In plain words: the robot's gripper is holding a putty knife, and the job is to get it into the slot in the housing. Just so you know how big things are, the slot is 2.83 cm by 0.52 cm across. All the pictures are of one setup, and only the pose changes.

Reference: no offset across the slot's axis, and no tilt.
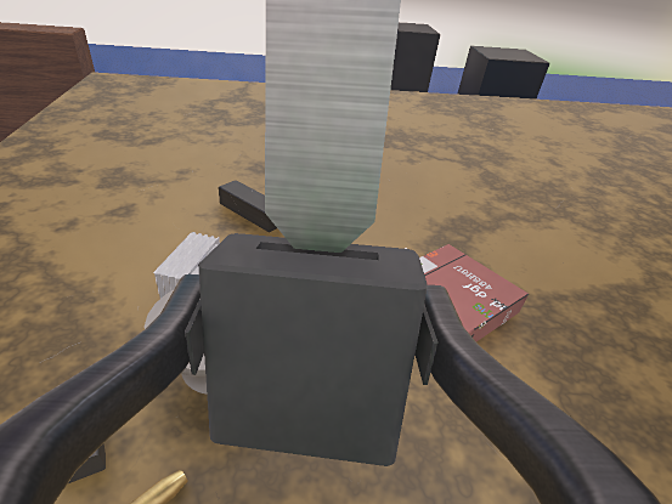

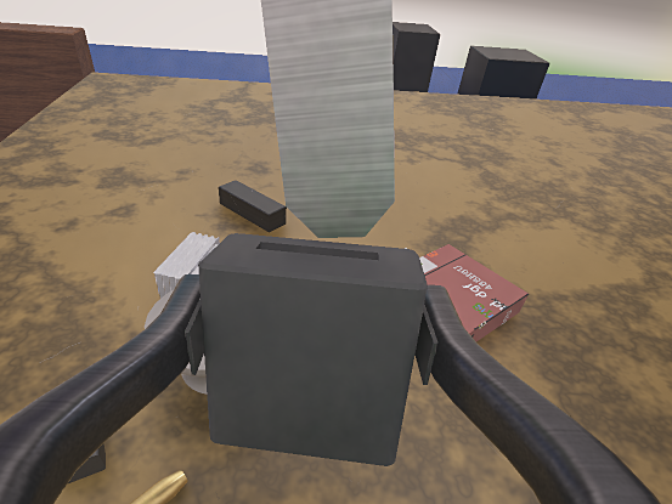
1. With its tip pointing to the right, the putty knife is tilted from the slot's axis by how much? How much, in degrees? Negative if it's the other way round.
8
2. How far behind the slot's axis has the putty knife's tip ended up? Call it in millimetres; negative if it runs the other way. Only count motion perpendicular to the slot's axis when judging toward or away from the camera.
2.1
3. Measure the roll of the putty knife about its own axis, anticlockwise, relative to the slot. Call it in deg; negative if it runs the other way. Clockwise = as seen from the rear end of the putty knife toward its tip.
-5

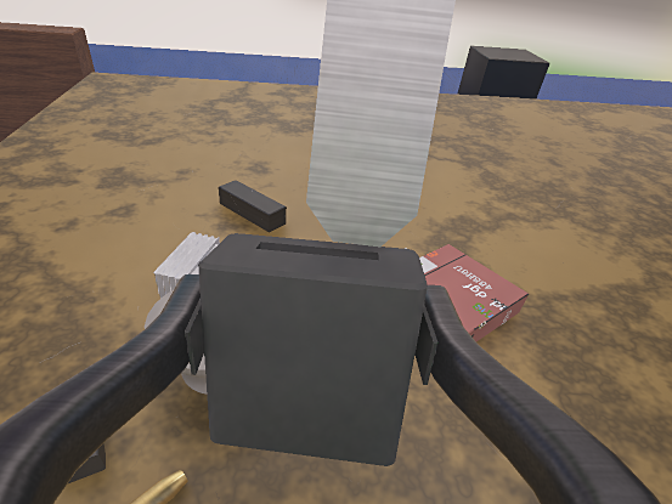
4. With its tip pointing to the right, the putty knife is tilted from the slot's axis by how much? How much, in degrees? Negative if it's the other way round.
-3
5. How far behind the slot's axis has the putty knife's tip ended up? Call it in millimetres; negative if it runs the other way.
-0.5
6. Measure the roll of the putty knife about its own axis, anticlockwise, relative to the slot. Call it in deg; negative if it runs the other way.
3

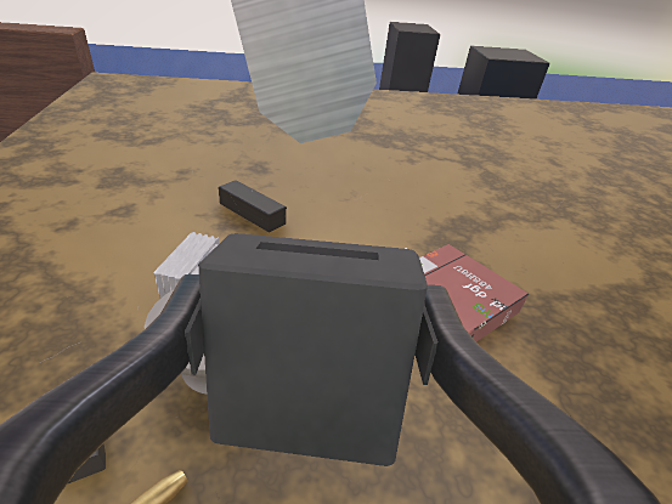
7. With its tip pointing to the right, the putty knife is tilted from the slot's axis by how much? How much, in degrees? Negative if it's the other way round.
16
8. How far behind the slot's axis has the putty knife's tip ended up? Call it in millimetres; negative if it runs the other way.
3.4
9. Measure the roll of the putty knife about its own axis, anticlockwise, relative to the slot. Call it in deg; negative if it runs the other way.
7
